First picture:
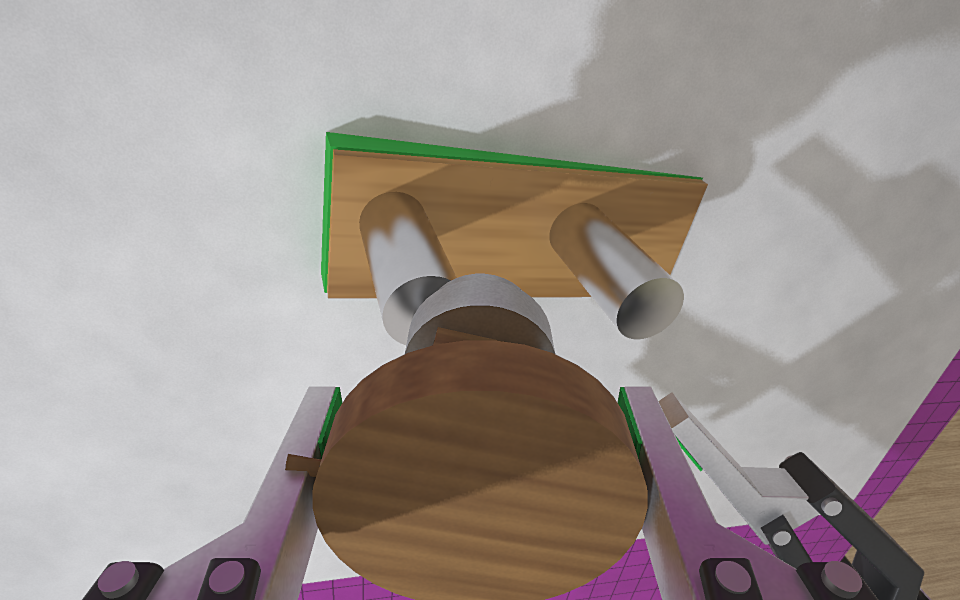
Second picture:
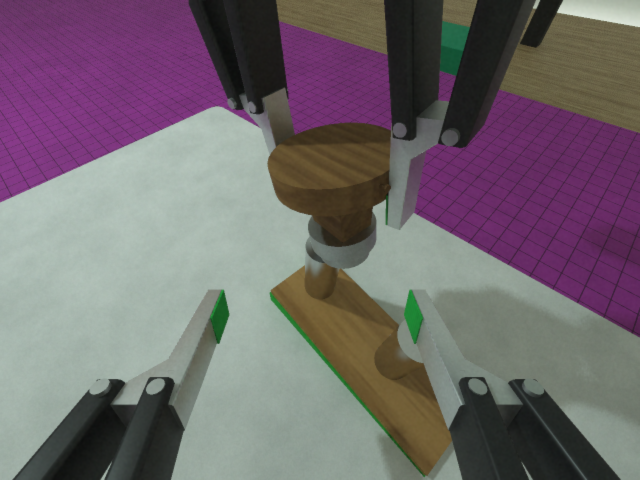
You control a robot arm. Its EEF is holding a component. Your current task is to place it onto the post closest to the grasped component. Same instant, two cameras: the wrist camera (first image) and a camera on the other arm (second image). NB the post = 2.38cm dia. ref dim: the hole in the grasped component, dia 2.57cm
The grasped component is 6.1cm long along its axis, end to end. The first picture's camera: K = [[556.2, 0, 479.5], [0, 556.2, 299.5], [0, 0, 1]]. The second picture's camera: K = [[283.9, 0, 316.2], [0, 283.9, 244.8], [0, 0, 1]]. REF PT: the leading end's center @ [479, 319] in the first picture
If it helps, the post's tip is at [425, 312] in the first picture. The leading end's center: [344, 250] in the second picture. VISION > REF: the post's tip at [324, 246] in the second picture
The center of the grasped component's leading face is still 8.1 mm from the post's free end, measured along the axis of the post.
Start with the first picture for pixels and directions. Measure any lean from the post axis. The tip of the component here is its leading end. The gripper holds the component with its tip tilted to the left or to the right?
The tip is tilted to the right.
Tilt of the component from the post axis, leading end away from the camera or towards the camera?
away
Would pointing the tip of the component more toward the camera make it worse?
No
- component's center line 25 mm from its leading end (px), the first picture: [479, 380]
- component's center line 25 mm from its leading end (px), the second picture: [340, 216]
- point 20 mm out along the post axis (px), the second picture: [327, 226]
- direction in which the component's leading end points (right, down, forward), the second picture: [0.15, 0.71, 0.69]
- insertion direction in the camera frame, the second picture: [-0.05, 0.55, 0.84]
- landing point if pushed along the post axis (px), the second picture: [342, 257]
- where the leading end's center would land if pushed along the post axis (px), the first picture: [471, 303]
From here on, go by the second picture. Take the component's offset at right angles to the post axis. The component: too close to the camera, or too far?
Too close
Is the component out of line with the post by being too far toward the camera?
Yes
